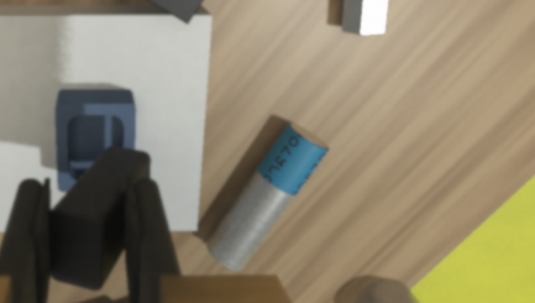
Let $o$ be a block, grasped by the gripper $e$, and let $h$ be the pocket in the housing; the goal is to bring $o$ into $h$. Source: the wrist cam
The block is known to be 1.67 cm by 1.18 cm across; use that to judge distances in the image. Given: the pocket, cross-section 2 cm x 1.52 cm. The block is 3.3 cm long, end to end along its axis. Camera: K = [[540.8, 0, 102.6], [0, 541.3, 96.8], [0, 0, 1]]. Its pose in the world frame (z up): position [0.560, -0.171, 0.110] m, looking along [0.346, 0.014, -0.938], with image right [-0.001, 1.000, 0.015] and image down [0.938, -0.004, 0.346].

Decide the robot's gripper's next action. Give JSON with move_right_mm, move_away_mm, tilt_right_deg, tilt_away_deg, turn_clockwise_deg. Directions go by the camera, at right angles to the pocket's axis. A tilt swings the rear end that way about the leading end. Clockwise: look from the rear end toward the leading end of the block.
{"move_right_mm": -7.9, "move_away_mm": -2.1, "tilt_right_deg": 21, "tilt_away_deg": 3, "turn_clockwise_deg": 0}

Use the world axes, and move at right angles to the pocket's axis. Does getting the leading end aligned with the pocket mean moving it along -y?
Yes

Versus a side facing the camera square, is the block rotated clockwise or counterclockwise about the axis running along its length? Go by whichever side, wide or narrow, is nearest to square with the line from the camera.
Counterclockwise

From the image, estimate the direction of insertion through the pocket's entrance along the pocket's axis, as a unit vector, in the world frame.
[0.00, 0.00, -1.00]

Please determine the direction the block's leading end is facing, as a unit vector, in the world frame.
[0.02, 0.37, -0.93]

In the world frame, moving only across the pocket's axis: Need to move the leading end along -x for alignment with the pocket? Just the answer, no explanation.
Yes
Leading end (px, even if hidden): (127, 178)
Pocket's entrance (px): (95, 149)
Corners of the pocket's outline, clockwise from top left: (66, 115), (124, 114), (123, 181), (68, 182)
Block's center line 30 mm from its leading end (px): (80, 243)
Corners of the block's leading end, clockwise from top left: (107, 145), (150, 152), (147, 210), (107, 201)
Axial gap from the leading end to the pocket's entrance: 13.1 mm
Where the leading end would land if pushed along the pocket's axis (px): (125, 154)
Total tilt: 22°
